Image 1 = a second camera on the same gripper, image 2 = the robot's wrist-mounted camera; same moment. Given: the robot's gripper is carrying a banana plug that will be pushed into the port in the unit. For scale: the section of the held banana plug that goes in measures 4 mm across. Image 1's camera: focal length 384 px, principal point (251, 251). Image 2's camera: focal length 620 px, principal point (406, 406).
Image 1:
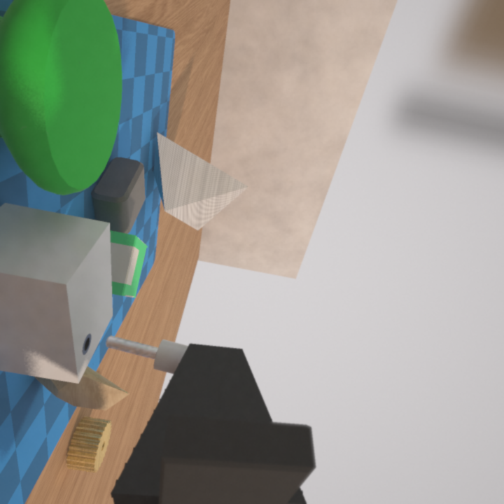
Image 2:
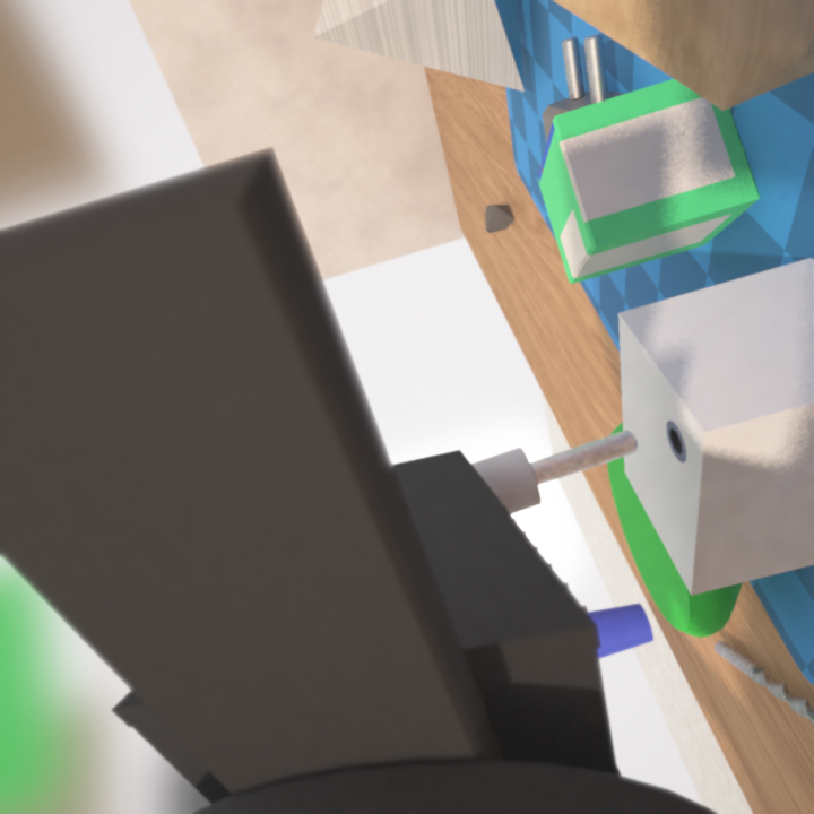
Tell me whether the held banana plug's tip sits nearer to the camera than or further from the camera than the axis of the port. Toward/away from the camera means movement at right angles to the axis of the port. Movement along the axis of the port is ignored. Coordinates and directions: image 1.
Further

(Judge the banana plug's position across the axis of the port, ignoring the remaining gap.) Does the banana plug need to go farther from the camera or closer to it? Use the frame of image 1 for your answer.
Closer to the camera, by 1.6 mm.

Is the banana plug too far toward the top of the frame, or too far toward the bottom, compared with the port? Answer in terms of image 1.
Too far toward the top

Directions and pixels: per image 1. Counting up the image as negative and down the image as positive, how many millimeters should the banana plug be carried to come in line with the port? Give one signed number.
+2.1 mm

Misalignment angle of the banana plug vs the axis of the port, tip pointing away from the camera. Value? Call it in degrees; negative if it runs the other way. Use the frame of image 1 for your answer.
3
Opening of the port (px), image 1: (86, 344)
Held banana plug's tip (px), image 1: (107, 341)
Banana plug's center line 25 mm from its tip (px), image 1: (178, 359)
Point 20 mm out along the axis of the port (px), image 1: (146, 354)
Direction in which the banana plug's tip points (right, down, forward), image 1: [-0.97, -0.25, 0.01]
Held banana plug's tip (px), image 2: (633, 440)
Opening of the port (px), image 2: (676, 441)
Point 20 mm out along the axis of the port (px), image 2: (554, 474)
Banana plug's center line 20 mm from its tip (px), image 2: (518, 479)
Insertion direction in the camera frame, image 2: [0.96, -0.27, -0.07]
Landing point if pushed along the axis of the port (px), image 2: (669, 430)
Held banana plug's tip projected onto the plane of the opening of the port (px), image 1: (90, 338)
